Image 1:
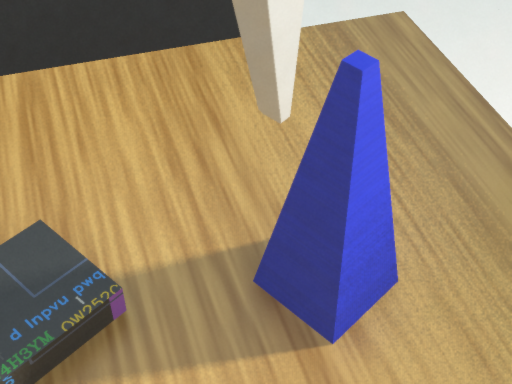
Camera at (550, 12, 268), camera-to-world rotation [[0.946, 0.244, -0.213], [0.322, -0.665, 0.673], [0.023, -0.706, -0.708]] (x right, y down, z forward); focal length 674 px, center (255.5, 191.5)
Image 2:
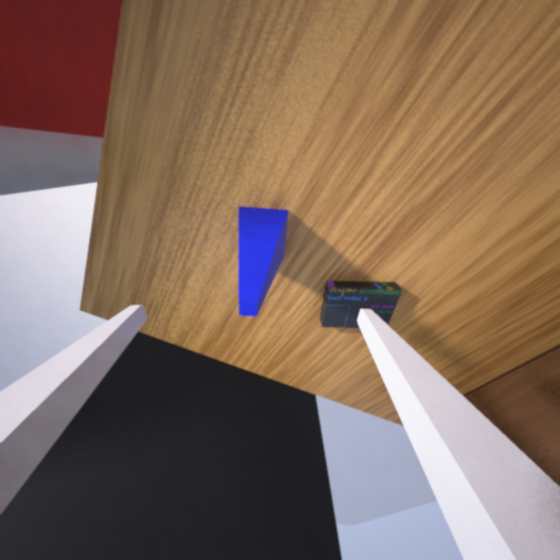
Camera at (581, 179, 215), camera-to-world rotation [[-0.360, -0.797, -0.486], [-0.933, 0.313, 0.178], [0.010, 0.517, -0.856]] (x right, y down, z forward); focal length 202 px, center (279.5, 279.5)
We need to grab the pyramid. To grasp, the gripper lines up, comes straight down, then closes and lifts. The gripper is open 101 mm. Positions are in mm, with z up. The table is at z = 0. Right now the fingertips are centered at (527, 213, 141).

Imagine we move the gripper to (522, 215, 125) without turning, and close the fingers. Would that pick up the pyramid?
Yes.

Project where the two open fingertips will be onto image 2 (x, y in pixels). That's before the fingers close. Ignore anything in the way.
(163, 299) and (345, 302)

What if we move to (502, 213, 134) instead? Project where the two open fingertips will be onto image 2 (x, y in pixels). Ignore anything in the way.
(183, 335) and (362, 337)

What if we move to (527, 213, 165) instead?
(108, 352) and (380, 355)
